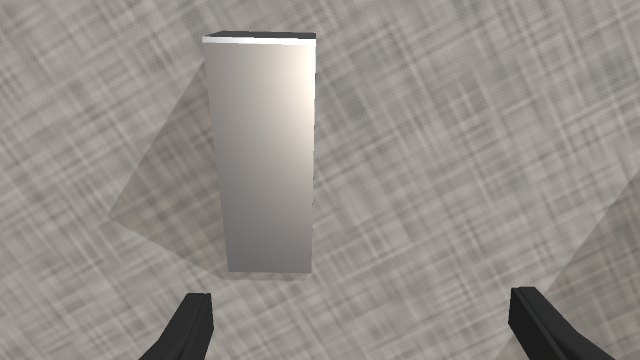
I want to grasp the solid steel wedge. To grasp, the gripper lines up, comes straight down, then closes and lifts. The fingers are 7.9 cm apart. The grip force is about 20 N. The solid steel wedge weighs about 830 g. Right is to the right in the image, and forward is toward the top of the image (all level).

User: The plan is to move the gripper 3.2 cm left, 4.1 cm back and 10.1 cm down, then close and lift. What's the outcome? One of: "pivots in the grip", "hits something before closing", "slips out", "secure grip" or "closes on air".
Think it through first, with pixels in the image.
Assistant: Open fingertips: (187, 275) and (359, 271)
Their height above the table: 1.3 cm
Way in: clear.
Between the pads: nothing. They close 0.6 cm short of it.
Answer: closes on air
